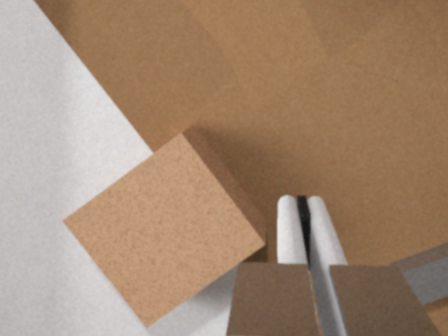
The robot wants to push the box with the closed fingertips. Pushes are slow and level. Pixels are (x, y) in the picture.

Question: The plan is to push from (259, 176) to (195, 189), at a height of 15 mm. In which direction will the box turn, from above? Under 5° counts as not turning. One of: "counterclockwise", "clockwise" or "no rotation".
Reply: counterclockwise

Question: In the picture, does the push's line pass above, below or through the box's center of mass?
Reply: Above it

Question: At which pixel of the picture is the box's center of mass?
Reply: (171, 220)
